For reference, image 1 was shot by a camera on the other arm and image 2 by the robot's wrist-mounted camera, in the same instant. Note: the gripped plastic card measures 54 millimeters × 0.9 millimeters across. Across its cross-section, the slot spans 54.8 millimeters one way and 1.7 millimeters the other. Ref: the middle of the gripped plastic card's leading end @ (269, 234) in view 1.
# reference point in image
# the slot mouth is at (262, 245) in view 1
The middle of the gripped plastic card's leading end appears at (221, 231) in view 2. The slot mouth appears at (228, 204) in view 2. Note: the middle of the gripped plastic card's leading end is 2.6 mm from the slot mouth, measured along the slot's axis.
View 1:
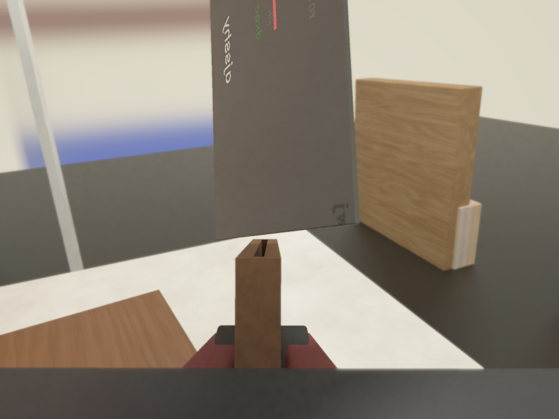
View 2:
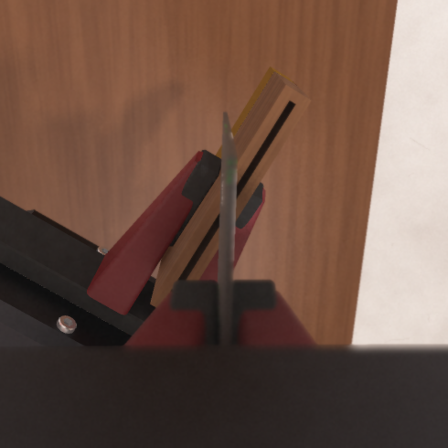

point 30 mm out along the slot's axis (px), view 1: (263, 104)
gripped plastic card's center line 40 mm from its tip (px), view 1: (262, 41)
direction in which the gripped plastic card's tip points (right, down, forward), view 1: [0.04, 1.00, -0.09]
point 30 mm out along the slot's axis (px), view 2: (230, 248)
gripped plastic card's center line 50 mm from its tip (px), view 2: (222, 303)
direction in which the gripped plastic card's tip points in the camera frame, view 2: [-0.02, -0.07, 1.00]
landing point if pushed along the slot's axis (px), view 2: (221, 228)
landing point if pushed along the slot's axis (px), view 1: (269, 247)

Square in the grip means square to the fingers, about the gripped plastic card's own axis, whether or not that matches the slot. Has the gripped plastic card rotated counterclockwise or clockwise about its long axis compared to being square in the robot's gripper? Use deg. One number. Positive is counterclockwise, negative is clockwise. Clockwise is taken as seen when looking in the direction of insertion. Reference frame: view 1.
-2.5

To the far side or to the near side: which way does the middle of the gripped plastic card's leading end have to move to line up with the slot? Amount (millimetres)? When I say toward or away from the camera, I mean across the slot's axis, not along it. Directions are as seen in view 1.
far side, 6 mm

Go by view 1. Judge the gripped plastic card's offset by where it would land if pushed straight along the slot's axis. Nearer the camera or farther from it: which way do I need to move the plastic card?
Farther from it.

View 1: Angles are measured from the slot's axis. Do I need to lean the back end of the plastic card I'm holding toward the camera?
Yes.

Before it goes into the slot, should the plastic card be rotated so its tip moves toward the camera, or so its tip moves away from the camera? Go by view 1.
It should be rotated so its tip moves away from the camera.

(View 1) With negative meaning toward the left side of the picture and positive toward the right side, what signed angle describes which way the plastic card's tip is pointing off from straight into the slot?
+2.3°

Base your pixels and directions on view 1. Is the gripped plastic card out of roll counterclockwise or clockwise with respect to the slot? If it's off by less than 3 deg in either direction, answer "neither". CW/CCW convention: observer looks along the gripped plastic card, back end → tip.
counterclockwise
